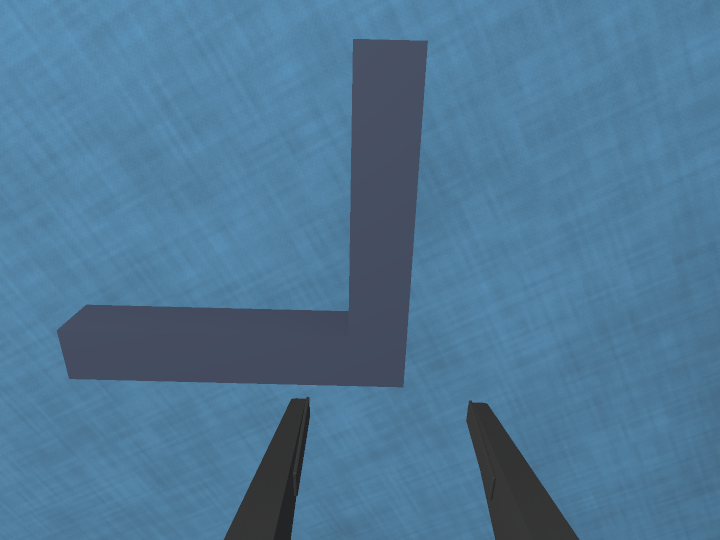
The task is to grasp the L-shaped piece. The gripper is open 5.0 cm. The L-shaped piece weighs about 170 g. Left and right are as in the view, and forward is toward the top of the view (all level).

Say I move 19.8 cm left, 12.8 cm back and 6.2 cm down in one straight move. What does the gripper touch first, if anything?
Nothing

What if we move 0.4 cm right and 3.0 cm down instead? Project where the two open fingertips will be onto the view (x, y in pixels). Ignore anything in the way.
[329, 354] and [462, 357]

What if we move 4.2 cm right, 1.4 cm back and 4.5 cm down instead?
[423, 362] and [544, 365]

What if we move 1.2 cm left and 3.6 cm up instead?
[247, 500] and [447, 505]

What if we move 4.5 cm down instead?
[321, 333] and [445, 336]
